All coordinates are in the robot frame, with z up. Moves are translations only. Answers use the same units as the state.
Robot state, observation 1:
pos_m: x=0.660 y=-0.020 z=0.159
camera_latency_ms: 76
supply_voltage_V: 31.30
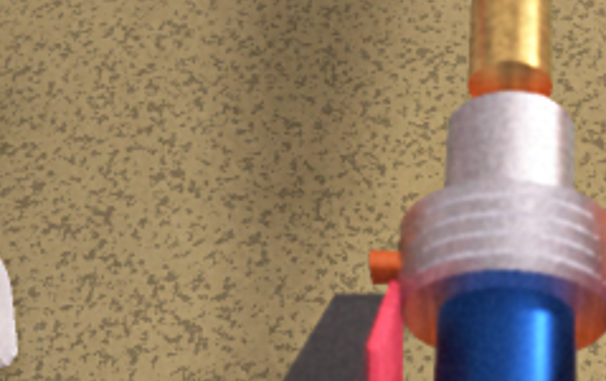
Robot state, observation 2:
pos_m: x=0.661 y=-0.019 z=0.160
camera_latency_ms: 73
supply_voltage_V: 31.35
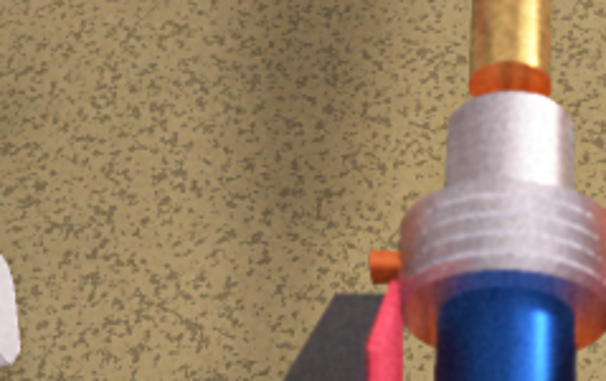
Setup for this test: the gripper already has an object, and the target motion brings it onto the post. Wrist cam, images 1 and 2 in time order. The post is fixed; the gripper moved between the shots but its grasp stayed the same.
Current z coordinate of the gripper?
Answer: 0.160 m
